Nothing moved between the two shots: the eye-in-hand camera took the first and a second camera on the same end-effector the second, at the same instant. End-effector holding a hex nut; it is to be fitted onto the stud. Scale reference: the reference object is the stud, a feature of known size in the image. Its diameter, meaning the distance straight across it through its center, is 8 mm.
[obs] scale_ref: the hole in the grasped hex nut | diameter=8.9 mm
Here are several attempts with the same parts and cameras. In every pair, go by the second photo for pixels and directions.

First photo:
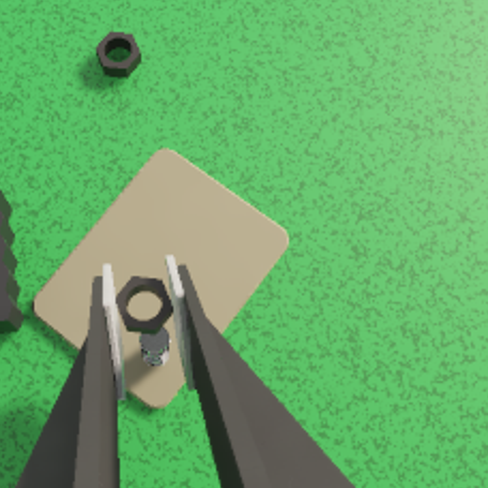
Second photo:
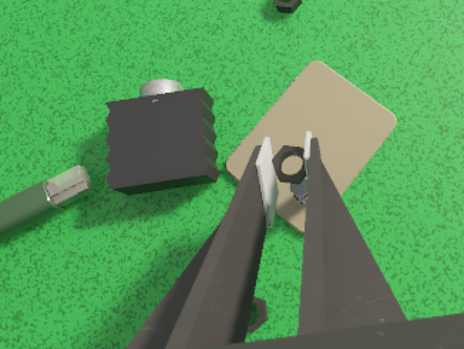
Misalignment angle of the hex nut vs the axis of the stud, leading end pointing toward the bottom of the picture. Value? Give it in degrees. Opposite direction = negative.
2
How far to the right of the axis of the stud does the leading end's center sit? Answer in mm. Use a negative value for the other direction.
-2.2
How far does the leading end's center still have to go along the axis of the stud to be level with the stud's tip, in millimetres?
Unclear at this size: probably 0 to 7 mm. A closer look would help.

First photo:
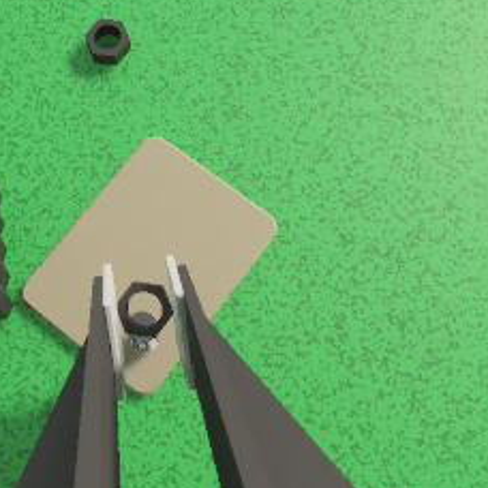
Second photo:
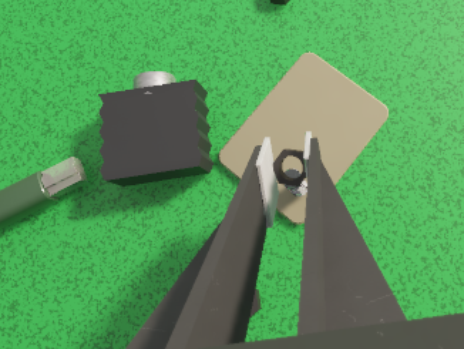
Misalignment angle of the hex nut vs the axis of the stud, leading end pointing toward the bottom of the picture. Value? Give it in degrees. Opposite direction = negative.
-15
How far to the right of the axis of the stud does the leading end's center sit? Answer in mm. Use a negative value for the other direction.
1.2
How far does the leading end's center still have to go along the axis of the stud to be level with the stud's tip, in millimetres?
Unclear at this size: probably 0 to 7 mm. A closer look would help.
